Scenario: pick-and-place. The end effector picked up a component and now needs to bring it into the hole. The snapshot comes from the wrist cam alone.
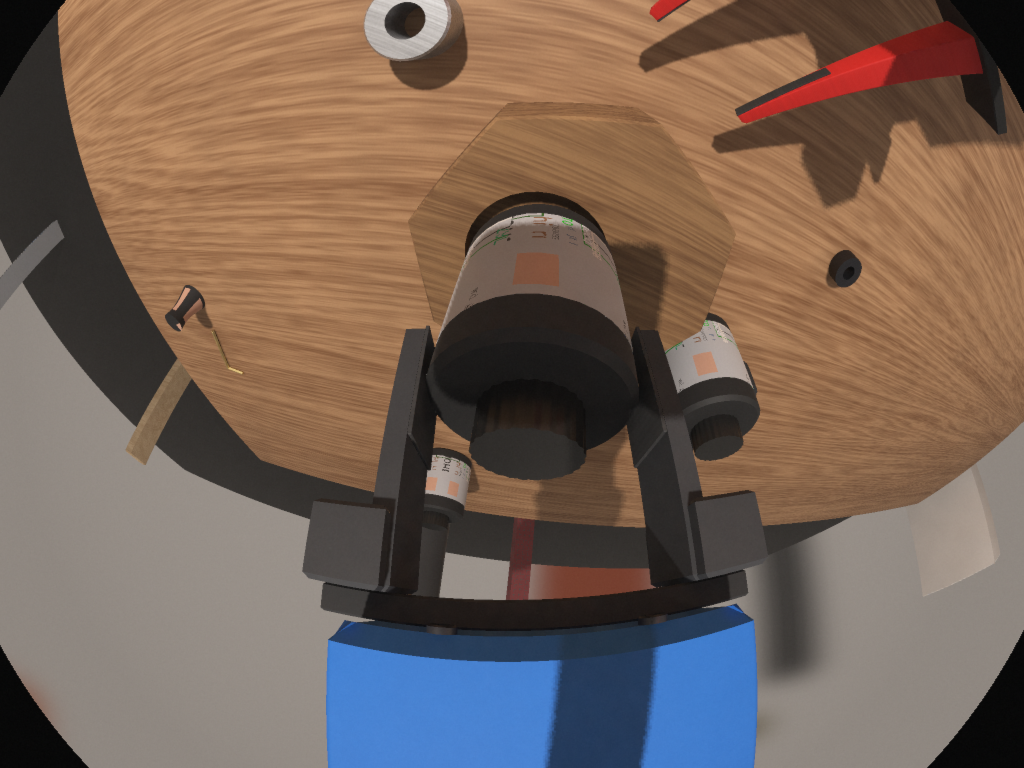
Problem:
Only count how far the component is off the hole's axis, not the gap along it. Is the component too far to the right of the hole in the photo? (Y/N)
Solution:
Y
